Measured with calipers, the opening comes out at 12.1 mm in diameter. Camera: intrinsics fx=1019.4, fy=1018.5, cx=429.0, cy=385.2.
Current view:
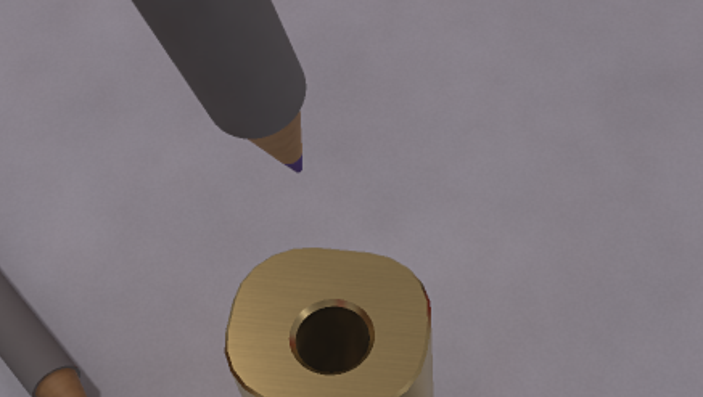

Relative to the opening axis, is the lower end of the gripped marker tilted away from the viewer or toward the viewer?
Away

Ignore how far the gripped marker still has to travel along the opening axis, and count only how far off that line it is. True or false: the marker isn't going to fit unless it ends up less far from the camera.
True

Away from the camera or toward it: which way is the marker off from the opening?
away

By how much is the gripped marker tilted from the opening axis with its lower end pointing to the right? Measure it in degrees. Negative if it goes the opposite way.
+8

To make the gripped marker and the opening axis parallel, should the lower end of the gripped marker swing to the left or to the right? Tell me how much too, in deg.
8° left

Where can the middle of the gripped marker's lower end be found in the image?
(298, 168)

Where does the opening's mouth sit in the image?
(332, 336)

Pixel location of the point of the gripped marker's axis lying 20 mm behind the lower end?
(252, 85)

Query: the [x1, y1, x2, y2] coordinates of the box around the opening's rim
[294, 303, 369, 370]

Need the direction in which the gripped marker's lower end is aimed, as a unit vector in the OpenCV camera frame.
[0.12, 0.23, 0.97]

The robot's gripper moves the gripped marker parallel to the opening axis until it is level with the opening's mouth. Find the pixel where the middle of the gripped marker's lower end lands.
(333, 331)

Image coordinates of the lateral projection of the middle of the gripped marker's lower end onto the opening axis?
(295, 174)
